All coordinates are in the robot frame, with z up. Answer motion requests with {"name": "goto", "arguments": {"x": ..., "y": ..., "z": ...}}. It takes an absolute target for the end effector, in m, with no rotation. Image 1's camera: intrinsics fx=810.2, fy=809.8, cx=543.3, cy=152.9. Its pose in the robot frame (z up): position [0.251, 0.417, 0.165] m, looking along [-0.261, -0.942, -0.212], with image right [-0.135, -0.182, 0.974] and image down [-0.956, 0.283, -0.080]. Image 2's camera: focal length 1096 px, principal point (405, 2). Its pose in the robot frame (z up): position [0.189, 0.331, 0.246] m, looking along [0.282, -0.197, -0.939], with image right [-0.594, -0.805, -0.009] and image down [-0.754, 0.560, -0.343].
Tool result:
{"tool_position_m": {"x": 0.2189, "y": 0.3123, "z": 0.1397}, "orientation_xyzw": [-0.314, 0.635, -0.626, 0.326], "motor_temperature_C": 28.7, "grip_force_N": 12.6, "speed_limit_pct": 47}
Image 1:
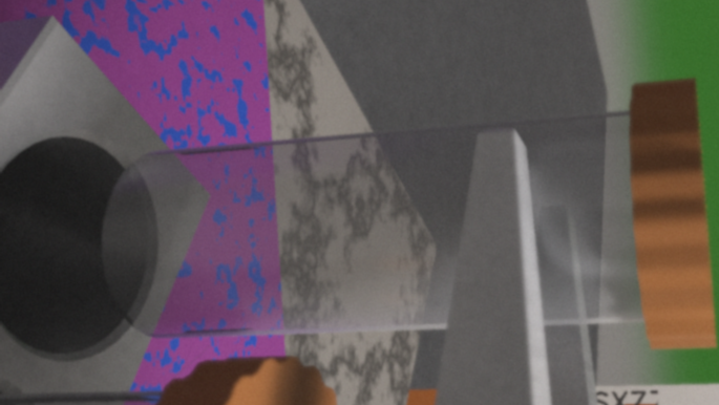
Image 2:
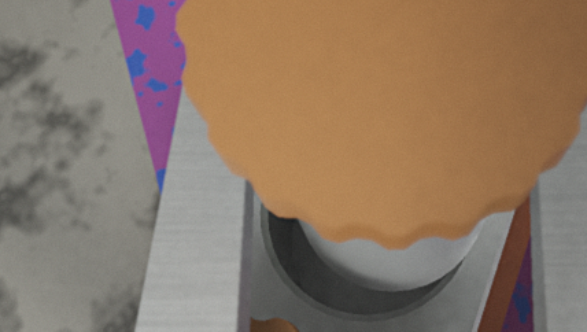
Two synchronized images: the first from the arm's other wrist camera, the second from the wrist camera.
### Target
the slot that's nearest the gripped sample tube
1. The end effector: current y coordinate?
0.3123 m

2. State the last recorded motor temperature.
28.7 C

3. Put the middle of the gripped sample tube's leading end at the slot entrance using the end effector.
{"name": "goto", "arguments": {"x": 0.2211, "y": 0.3158, "z": 0.1288}}
